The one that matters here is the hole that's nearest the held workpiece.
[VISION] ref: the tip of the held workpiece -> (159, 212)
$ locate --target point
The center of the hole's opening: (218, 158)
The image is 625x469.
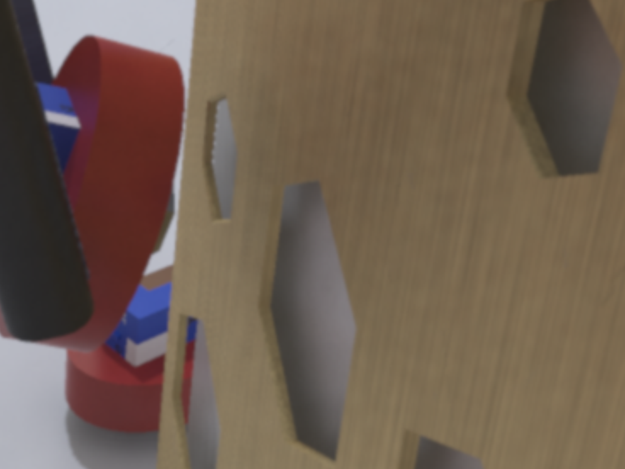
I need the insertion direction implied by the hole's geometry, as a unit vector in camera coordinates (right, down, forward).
[0.99, 0.00, 0.15]

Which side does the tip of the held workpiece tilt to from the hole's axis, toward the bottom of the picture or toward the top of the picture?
Down

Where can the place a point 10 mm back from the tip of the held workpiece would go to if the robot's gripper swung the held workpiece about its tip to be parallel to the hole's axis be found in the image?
(99, 214)

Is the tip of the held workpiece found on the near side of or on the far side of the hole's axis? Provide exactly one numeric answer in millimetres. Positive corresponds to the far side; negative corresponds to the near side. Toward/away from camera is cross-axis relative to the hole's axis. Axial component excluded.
-2.8

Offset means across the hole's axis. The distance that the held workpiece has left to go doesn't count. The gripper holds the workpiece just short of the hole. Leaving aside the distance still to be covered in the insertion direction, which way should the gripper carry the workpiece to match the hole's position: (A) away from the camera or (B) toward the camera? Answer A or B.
A

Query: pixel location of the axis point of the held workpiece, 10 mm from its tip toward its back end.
(103, 200)

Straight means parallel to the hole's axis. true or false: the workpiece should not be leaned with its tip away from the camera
true

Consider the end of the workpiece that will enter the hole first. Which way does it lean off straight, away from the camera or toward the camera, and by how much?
Away from the camera, 10°

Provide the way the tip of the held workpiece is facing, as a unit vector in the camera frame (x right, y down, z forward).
[0.93, 0.25, 0.28]

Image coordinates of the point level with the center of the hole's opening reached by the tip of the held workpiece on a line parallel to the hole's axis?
(223, 211)

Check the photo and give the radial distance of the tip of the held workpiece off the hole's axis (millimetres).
9.4 mm
